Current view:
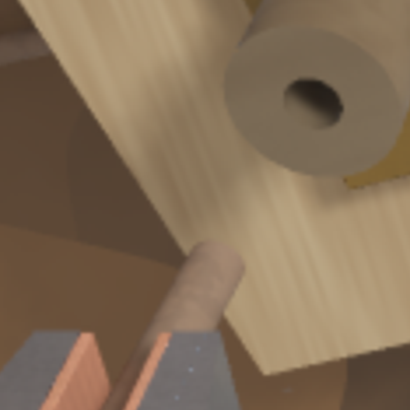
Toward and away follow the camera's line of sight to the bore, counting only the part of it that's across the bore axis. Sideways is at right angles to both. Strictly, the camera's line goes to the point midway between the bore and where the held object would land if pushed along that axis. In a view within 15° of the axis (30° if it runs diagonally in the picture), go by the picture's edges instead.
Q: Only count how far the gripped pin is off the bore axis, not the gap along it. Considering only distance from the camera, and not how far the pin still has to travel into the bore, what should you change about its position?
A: Move it farther from the camera
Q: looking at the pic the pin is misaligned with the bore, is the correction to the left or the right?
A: to the right
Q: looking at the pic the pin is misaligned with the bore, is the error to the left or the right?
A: to the left
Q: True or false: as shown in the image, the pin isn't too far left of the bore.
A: False
